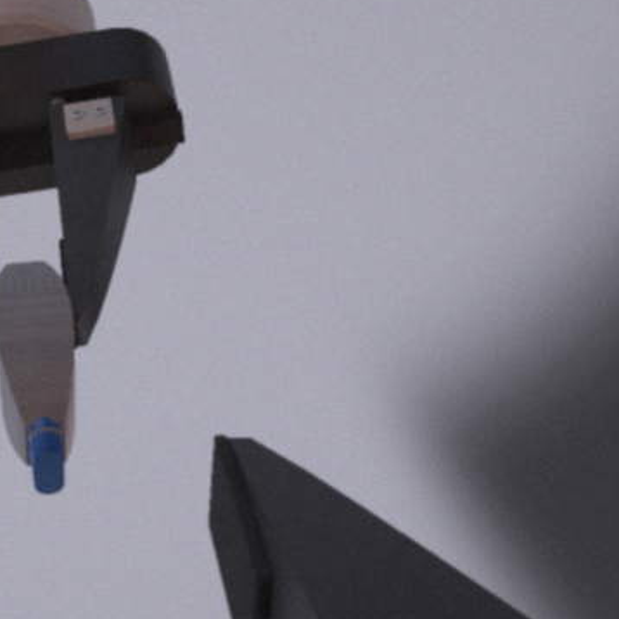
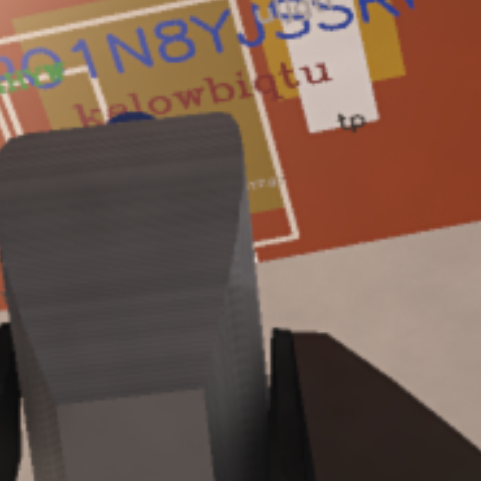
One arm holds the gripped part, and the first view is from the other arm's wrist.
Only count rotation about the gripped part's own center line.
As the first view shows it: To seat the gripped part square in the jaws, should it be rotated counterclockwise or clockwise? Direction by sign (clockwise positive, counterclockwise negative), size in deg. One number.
-7.3

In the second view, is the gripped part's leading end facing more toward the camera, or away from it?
away
